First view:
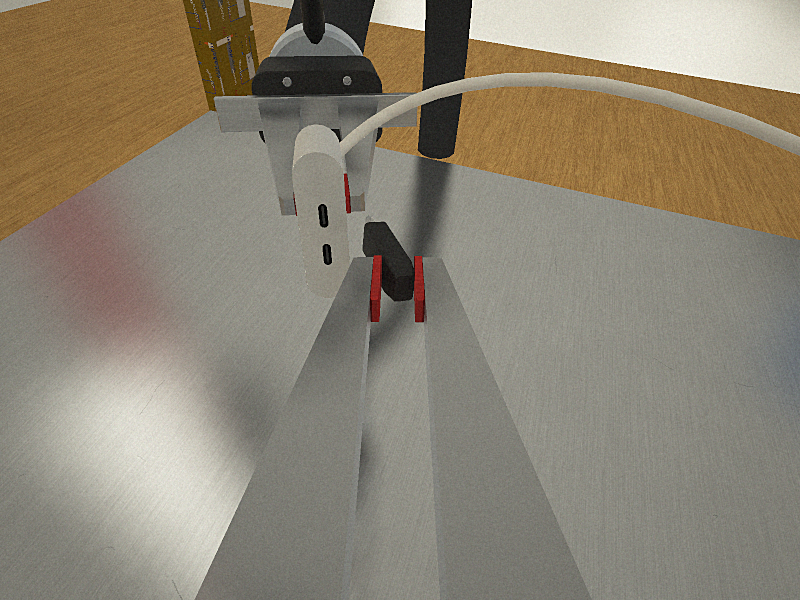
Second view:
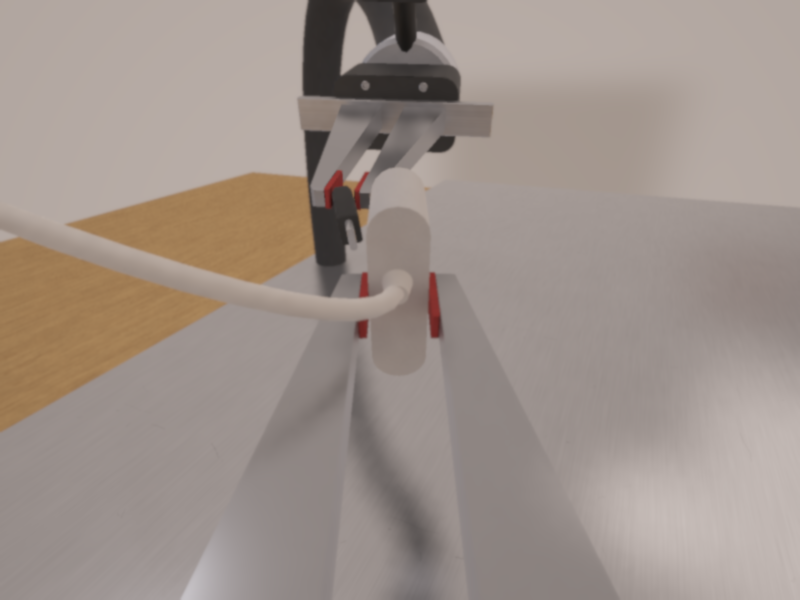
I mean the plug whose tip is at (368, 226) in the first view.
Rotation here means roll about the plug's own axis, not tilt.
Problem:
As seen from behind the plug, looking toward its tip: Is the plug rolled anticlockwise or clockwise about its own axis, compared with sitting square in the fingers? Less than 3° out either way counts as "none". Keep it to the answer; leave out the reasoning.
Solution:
clockwise

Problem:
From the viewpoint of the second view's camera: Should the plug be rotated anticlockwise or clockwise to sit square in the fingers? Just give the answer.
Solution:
clockwise

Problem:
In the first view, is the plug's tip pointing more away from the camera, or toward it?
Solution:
away
